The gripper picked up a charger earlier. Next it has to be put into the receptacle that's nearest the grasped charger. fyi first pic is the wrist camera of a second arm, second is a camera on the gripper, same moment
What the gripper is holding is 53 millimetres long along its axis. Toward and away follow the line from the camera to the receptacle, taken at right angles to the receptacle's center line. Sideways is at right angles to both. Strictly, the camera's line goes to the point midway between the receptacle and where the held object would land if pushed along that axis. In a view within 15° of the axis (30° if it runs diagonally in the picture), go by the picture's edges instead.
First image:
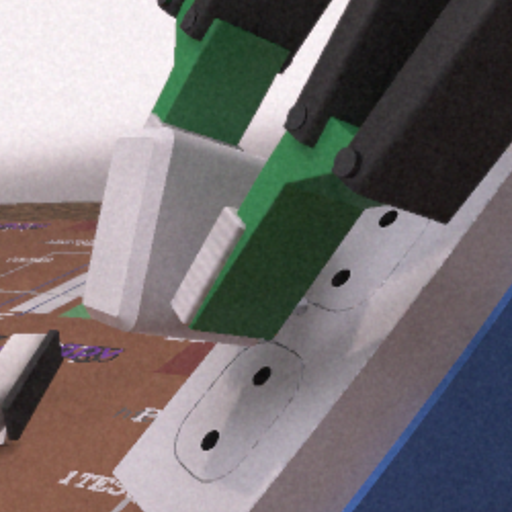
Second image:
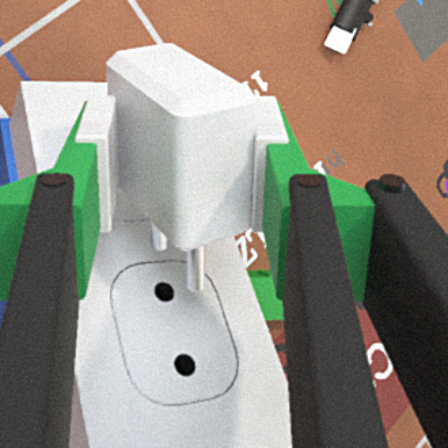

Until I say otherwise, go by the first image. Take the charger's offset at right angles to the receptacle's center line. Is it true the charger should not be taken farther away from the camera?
No
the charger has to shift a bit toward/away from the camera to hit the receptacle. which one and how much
away, 2 mm
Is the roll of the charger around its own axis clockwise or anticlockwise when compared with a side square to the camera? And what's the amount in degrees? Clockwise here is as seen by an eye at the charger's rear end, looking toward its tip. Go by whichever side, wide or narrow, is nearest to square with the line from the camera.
1° anticlockwise
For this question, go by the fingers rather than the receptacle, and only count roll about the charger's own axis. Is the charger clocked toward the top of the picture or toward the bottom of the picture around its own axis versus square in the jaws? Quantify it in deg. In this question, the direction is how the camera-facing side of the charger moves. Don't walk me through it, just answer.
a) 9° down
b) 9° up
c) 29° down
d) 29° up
d
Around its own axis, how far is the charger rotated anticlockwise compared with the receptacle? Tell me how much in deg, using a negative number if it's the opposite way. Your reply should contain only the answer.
8
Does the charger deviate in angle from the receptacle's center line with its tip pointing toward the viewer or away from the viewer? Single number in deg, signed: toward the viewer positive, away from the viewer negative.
-19
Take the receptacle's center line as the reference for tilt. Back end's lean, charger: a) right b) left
b
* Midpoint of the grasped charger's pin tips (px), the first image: (311, 266)
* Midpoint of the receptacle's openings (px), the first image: (364, 247)
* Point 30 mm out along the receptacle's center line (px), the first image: (290, 161)
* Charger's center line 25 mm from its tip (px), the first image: (228, 248)
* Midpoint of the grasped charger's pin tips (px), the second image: (176, 266)
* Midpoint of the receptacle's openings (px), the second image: (174, 327)
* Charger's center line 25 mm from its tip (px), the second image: (176, 178)
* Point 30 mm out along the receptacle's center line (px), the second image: (218, 267)
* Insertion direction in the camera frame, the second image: [-0.33, 0.66, 0.67]
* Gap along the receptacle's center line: 7 mm
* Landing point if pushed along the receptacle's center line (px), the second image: (167, 280)
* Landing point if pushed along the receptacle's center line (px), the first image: (329, 285)
